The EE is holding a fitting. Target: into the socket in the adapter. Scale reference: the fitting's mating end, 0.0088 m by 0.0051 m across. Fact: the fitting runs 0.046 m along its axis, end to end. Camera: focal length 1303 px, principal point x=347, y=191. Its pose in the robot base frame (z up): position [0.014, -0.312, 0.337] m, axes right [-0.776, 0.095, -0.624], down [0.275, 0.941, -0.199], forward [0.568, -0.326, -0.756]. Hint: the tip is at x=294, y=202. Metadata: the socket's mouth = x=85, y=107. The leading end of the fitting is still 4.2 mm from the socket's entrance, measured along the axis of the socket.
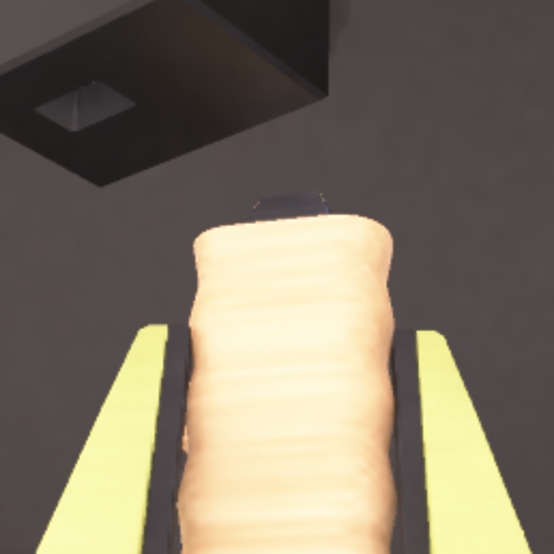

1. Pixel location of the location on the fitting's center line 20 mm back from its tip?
x=290, y=378

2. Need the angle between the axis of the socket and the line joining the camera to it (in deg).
58

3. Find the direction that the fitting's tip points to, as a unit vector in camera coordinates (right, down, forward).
[0.00, -0.88, 0.48]

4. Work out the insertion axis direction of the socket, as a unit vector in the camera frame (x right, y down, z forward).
[0.00, -0.88, 0.48]

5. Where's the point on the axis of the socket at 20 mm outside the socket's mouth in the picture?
x=63, y=287

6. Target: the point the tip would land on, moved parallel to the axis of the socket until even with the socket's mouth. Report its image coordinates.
x=295, y=167

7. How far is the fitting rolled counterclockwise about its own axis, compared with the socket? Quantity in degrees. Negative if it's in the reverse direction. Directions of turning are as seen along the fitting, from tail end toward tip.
-23

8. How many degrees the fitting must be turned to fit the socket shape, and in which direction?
23° counterclockwise

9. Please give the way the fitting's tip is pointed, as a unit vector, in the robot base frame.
[0.03, -0.98, -0.19]

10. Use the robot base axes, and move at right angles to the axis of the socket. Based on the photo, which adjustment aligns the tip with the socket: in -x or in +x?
+x

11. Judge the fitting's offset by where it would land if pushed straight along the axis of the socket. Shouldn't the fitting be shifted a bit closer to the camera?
Yes

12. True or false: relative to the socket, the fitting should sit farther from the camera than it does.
False

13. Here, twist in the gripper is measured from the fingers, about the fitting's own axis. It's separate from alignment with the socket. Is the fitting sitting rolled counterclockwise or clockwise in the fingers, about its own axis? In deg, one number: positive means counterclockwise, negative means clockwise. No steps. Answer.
15

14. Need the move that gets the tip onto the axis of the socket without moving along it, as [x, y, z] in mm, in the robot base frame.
[8.4, -4.1, 22.2]
